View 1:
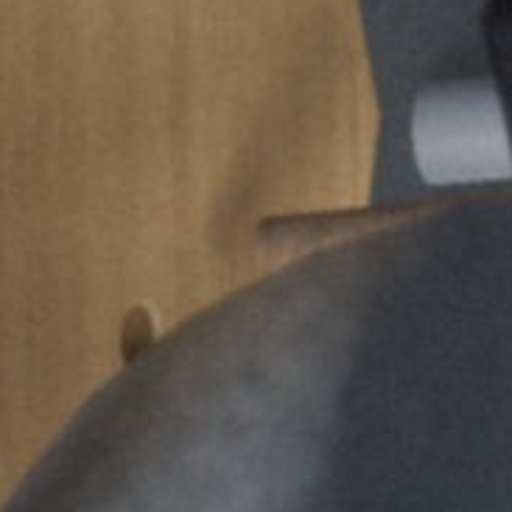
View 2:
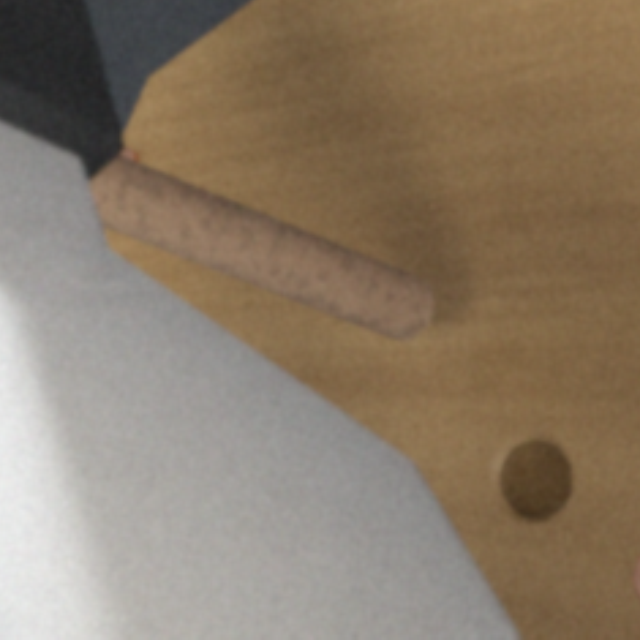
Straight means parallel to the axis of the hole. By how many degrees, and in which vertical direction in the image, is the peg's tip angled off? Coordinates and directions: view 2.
2° up
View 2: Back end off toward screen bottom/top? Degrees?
Toward screen bottom, 2°
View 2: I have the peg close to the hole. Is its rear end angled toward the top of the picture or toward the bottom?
Bottom
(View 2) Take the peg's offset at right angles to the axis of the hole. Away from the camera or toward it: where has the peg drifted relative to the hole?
Away from it
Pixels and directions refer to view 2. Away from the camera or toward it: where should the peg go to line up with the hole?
Toward it
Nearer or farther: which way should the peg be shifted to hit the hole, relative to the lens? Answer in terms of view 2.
Nearer
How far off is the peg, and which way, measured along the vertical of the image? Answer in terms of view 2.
8.3 mm toward the top
